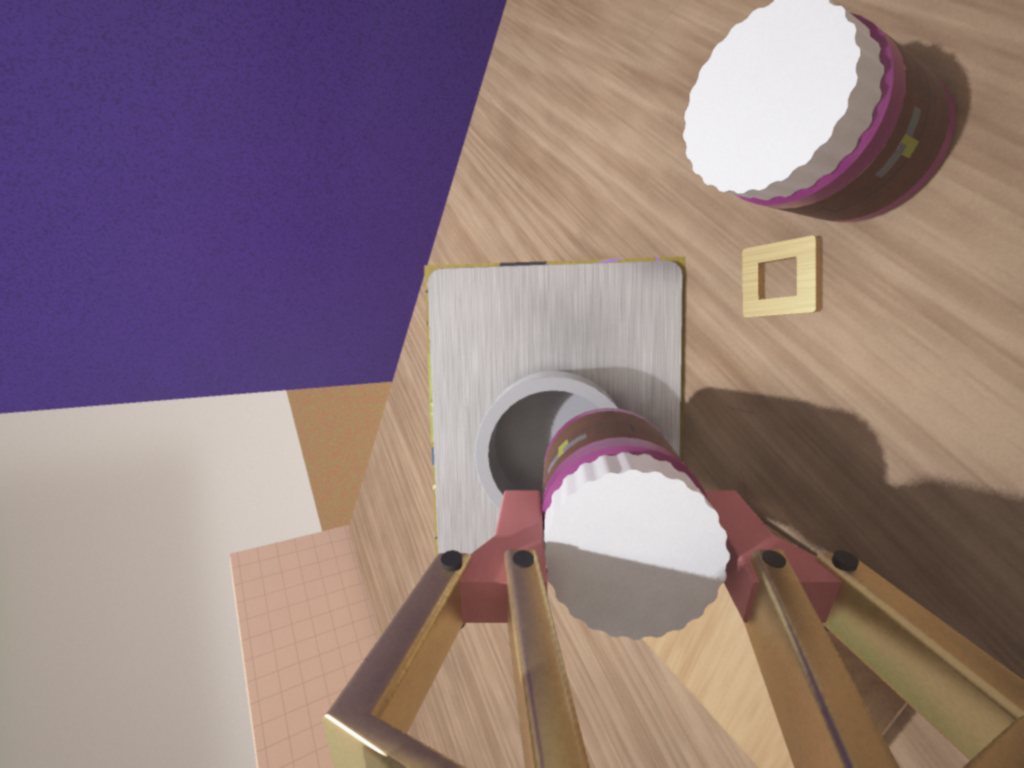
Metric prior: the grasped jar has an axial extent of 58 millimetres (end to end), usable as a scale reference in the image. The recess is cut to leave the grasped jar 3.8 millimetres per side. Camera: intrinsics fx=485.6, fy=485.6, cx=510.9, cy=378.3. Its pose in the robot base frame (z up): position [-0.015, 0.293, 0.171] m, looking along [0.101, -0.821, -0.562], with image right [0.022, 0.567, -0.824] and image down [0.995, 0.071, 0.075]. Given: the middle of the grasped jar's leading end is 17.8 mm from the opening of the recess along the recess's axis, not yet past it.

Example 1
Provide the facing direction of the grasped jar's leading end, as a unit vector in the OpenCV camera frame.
[0.09, -0.16, 0.98]
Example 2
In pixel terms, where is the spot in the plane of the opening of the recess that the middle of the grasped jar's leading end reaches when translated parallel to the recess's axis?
[601, 454]
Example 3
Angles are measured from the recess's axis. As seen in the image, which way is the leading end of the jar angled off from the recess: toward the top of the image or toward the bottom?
top
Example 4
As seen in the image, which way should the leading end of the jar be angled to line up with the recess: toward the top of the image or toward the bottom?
bottom
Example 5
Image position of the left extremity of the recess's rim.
[488, 454]
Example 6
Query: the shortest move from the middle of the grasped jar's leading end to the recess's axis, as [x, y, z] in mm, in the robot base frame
[0.8, -11.3, 13.7]
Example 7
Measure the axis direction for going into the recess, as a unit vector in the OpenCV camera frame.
[0.09, -0.10, 0.99]
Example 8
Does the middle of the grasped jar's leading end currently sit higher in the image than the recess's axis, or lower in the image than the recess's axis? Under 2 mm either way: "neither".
neither
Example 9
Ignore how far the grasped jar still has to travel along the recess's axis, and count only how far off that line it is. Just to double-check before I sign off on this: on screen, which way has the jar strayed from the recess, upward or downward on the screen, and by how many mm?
Upward, 1.2 mm
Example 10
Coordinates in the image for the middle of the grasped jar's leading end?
[606, 467]
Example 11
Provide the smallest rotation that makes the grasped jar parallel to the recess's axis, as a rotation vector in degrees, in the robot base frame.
[0, -2, 3]
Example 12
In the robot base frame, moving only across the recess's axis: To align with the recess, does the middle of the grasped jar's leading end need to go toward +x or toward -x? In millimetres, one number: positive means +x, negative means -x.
+0.8
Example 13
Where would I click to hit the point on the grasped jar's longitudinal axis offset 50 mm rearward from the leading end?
[629, 540]
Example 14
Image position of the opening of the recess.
[553, 456]
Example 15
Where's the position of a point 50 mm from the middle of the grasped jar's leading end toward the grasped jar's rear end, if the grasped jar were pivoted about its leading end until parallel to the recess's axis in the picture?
[630, 528]
